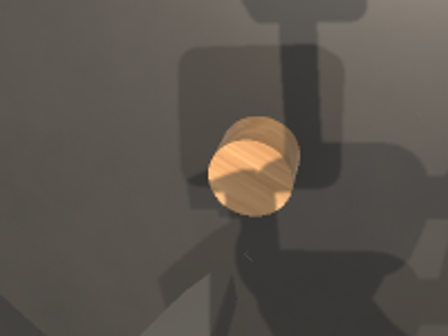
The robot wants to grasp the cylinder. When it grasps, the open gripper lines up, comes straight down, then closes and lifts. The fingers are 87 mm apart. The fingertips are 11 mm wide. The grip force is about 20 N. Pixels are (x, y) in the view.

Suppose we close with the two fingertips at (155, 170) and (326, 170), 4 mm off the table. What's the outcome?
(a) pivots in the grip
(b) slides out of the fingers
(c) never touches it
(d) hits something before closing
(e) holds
e
